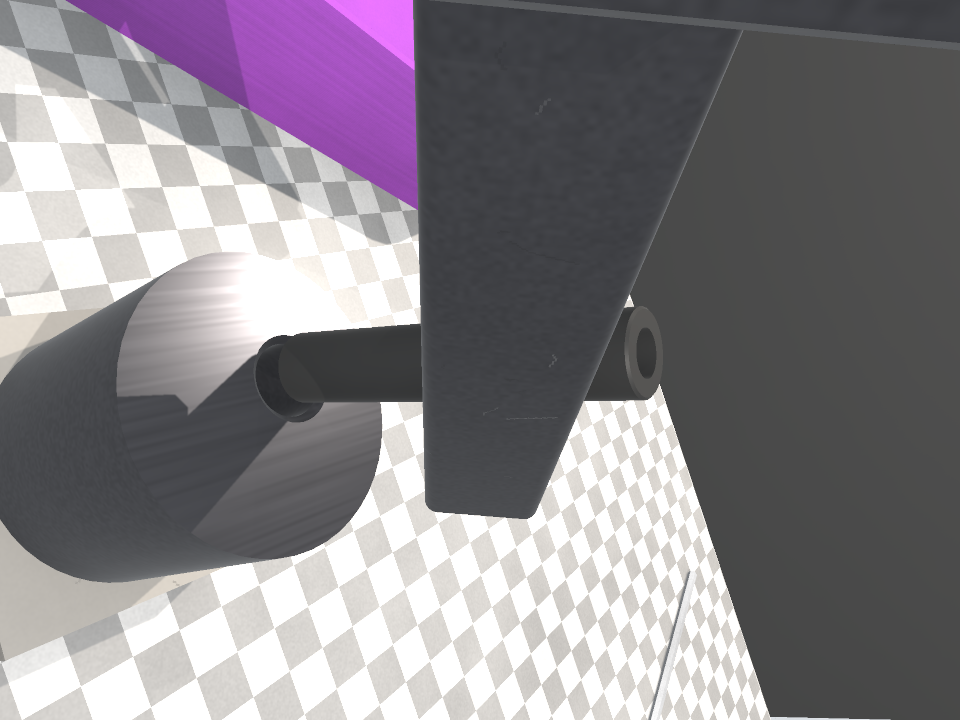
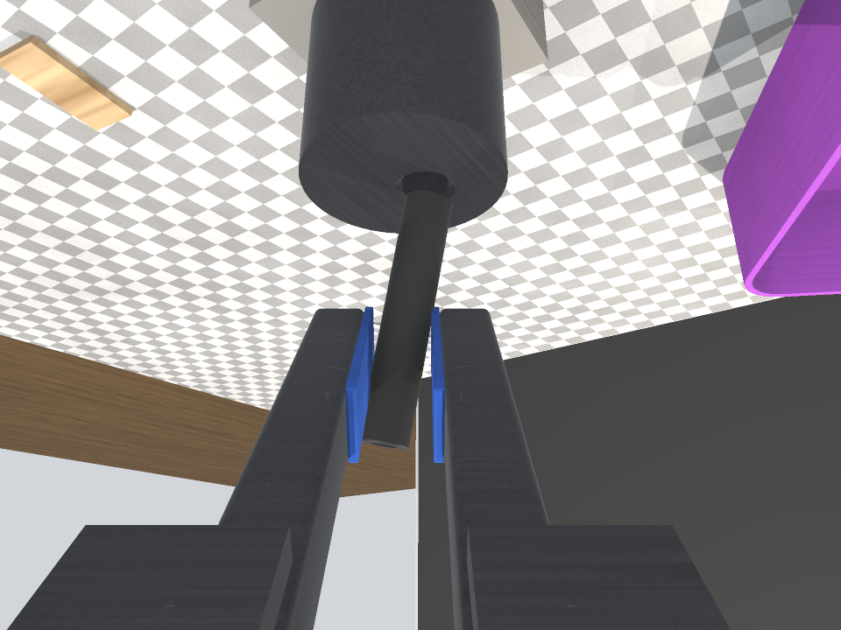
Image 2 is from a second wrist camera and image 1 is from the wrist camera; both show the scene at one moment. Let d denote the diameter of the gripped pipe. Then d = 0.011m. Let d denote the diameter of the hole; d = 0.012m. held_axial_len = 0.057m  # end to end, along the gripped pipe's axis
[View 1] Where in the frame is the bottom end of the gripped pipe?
(305,367)

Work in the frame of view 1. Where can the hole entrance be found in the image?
(291,378)

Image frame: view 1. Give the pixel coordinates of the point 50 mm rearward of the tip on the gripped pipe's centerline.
(593,355)

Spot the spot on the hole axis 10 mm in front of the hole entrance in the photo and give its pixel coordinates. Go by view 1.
(333,363)

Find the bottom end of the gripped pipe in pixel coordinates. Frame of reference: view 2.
(428,201)

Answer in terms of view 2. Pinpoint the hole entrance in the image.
(425,189)

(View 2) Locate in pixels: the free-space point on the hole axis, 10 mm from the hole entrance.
(425,226)

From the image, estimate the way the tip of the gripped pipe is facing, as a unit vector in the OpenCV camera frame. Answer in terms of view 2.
[0.17, -0.95, 0.26]

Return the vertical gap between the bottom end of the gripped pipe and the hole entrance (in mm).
3.6 mm

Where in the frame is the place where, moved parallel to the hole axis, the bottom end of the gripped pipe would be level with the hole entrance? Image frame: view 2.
(428,188)

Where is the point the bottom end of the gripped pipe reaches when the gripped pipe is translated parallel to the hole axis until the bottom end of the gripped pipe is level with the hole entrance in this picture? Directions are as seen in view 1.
(291,372)

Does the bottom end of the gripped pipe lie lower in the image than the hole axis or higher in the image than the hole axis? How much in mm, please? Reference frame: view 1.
higher, 0.9 mm

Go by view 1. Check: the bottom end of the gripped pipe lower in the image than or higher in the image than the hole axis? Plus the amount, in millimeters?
higher, 0.9 mm

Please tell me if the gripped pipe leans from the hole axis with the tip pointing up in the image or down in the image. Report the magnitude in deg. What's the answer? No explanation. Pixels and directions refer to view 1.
up, 12°

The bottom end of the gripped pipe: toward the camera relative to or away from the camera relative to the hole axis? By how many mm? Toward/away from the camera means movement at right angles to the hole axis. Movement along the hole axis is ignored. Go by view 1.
away, 0.3 mm

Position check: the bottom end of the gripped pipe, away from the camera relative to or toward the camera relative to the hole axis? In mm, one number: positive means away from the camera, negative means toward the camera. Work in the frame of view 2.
-0.3
